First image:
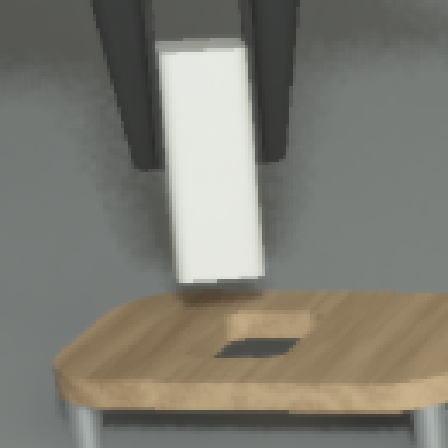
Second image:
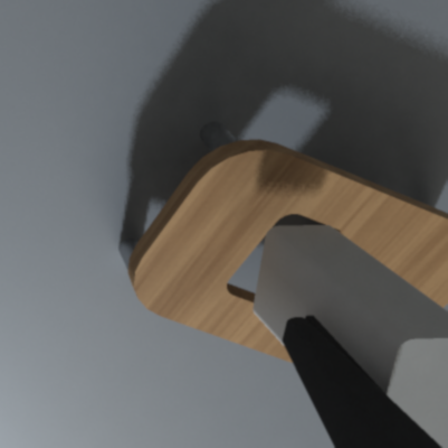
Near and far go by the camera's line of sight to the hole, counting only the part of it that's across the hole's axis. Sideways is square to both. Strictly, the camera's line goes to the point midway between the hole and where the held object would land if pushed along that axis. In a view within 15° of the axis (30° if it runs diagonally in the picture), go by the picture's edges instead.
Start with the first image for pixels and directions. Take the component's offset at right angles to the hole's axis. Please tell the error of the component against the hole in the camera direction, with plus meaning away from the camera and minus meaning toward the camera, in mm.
+5 mm
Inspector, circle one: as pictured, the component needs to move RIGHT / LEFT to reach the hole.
Right
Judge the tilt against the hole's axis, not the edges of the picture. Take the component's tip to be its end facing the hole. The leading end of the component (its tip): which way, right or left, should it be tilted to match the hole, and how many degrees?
Right, 2°
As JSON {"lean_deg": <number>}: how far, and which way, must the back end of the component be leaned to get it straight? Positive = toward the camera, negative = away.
{"lean_deg": 9}
